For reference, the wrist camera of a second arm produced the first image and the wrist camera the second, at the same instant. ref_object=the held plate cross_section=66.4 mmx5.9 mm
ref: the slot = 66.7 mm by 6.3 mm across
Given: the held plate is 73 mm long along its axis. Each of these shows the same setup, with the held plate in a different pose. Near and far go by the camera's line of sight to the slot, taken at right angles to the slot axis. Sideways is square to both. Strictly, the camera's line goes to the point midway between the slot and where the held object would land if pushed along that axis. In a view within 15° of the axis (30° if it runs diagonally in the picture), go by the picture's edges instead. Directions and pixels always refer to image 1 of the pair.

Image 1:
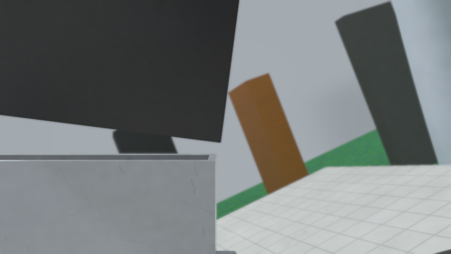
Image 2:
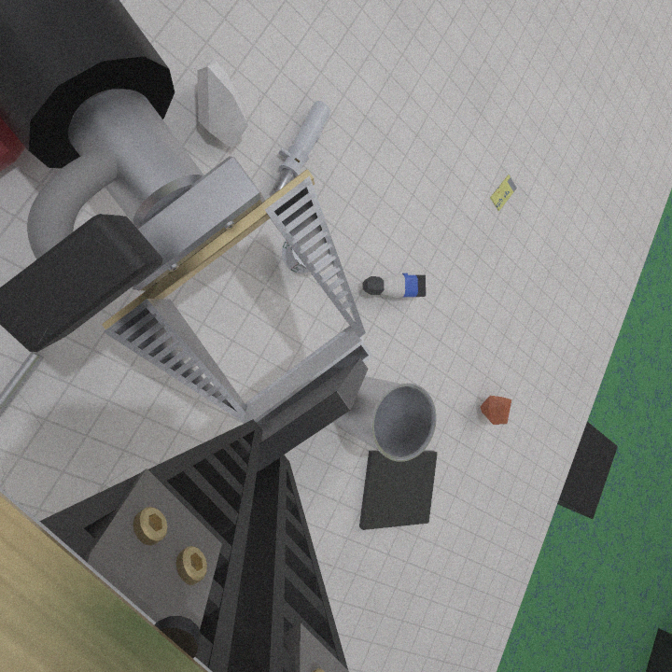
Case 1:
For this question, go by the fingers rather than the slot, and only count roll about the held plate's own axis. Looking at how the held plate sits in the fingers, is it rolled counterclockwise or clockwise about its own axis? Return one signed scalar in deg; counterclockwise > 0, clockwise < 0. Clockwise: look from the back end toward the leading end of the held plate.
1

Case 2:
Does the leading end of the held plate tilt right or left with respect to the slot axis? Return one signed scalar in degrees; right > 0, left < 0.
0

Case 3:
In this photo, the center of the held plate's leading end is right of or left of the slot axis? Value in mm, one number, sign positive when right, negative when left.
3

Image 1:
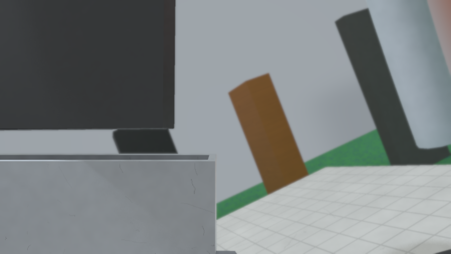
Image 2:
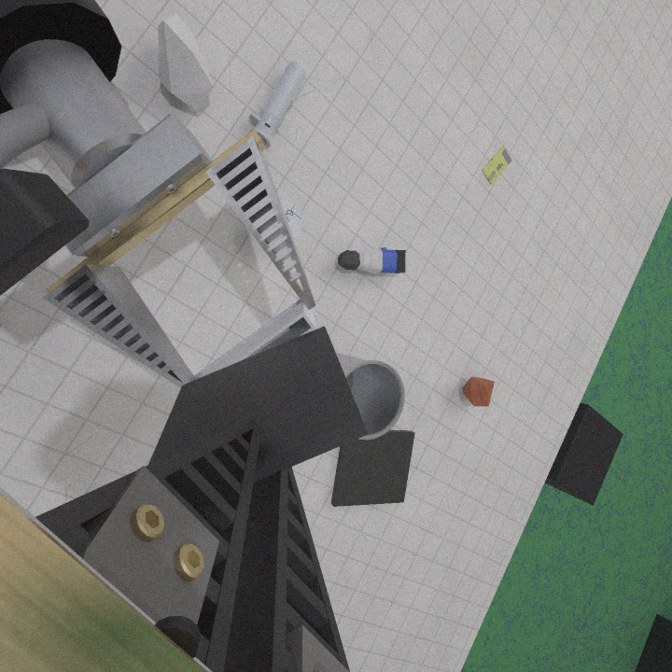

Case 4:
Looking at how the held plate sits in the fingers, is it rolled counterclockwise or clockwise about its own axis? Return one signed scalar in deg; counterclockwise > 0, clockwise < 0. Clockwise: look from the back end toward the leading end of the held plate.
-14

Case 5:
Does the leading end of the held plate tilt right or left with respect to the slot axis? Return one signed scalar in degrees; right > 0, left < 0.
-4

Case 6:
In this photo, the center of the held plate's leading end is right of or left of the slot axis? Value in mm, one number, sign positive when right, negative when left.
-6

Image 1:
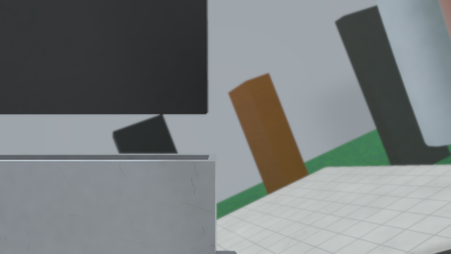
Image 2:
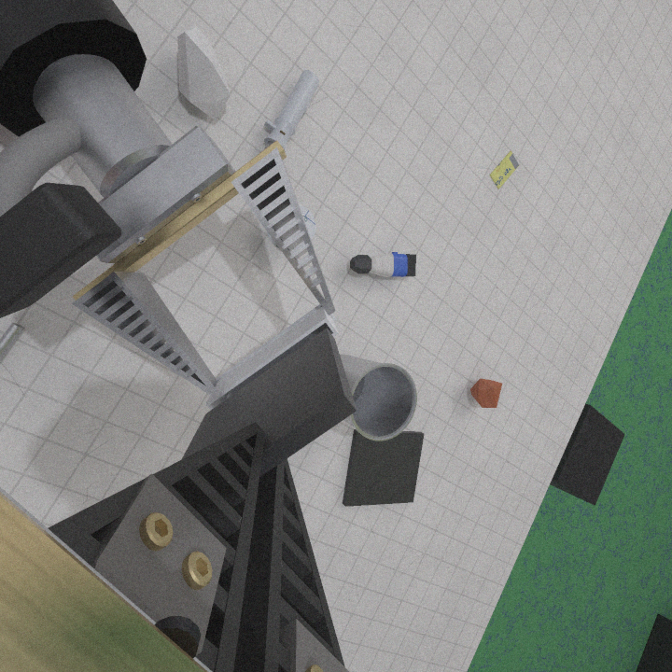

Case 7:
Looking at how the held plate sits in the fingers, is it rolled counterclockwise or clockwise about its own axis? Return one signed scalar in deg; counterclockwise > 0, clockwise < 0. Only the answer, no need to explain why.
0

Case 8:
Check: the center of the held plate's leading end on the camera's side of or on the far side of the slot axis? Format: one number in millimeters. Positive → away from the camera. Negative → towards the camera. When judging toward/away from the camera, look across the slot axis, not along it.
0

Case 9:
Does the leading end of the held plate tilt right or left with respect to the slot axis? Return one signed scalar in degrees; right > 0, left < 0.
0

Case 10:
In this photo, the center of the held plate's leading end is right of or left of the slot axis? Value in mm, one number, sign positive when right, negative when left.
0

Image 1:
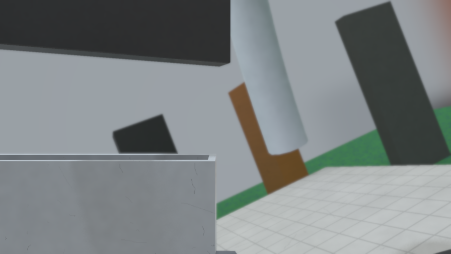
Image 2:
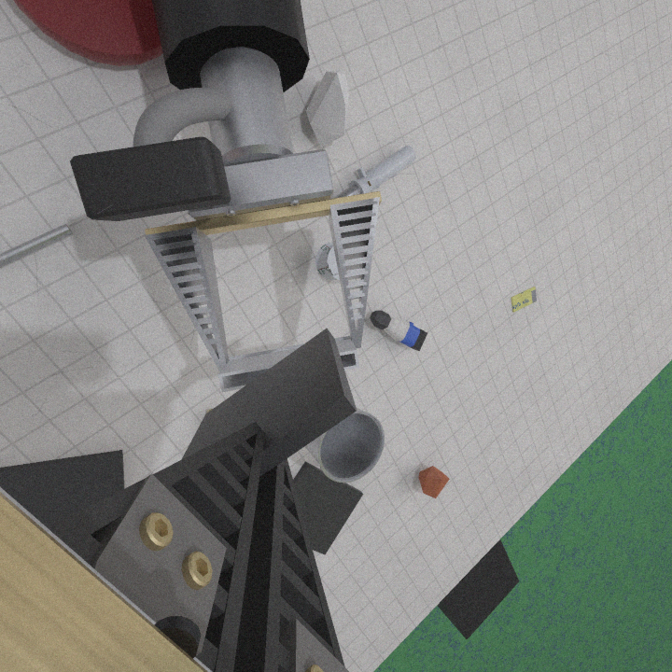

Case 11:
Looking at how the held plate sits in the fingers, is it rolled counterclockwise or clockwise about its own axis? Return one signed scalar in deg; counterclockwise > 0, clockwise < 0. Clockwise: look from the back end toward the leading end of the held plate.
0

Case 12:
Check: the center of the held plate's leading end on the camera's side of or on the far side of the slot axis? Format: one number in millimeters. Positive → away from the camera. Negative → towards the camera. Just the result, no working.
-7

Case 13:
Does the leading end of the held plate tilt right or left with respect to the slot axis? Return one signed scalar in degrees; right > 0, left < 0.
-2

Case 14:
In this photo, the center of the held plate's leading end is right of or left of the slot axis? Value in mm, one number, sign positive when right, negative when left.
5

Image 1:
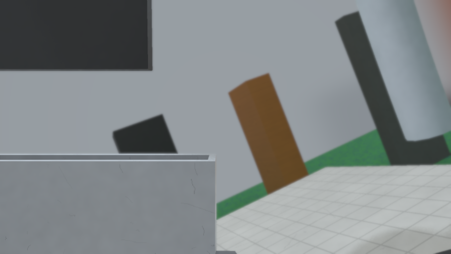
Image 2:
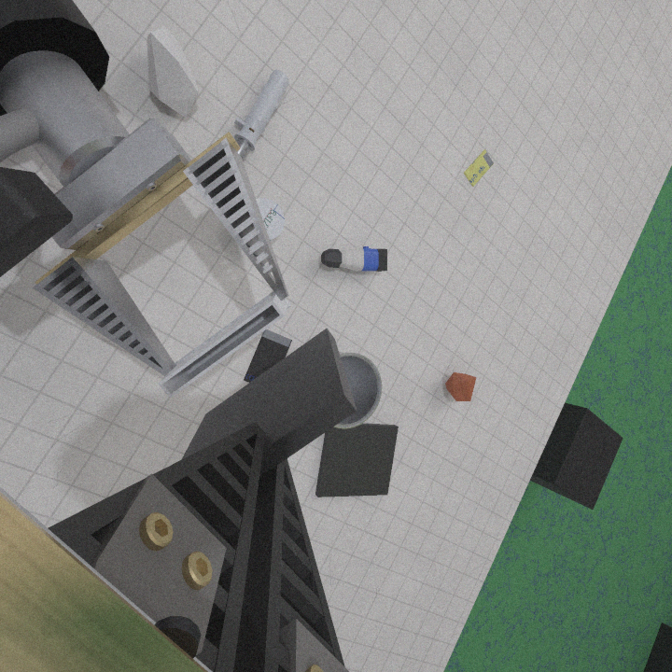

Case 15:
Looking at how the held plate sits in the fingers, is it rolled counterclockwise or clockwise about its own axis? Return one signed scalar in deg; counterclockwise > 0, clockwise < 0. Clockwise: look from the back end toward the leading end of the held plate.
0

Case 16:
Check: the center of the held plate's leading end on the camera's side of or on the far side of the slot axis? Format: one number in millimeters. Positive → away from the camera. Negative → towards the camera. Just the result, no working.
25

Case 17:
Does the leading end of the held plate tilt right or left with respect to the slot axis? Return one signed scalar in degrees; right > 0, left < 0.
0

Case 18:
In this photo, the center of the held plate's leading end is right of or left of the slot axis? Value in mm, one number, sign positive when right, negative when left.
-6

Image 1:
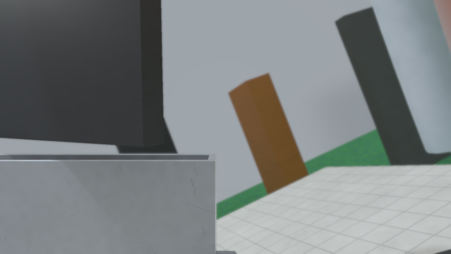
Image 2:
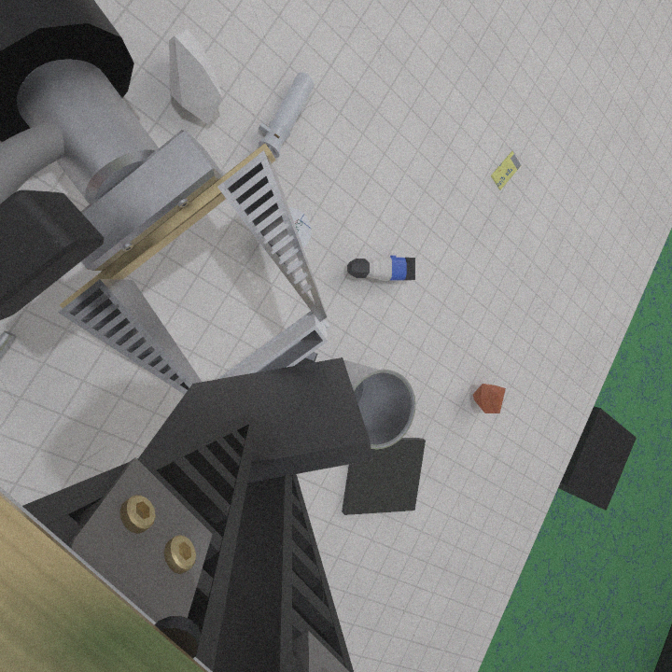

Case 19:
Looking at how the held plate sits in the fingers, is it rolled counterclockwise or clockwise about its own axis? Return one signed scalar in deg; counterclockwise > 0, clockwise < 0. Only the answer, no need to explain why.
-26

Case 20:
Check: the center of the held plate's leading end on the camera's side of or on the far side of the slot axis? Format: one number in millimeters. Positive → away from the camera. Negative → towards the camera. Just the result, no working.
3

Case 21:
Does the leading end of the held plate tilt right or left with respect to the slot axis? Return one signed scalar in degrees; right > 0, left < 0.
0

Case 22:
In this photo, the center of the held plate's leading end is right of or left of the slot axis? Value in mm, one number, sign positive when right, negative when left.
-4
